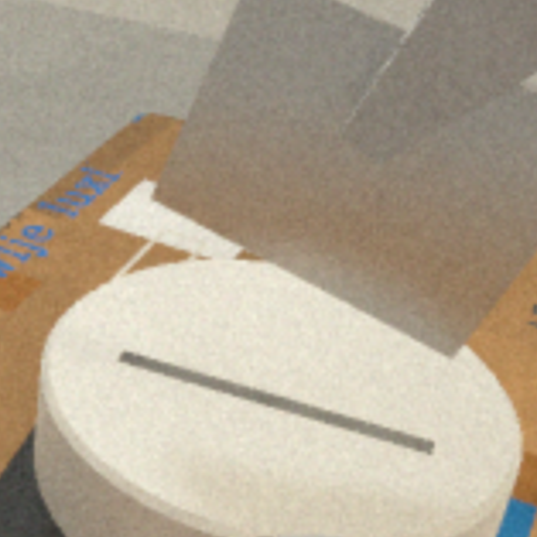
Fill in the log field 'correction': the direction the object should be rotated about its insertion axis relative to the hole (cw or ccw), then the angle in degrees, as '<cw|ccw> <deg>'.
ccw 2
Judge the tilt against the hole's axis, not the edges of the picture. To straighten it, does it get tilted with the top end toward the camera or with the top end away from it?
Top away
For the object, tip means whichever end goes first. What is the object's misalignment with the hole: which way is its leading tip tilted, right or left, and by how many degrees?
Left, 15 degrees
